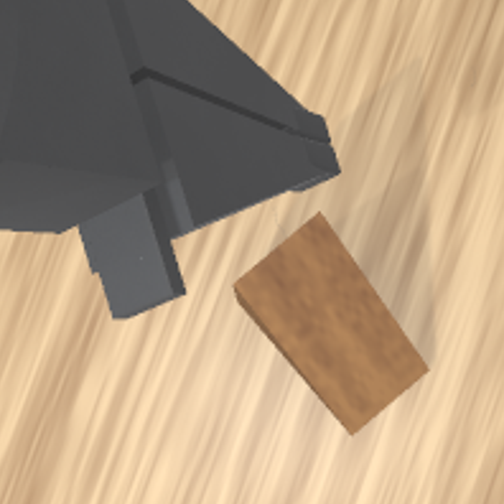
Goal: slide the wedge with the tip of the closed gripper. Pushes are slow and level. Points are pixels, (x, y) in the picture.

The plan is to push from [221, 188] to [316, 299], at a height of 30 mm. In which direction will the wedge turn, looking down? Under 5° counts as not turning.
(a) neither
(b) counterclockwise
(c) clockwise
a
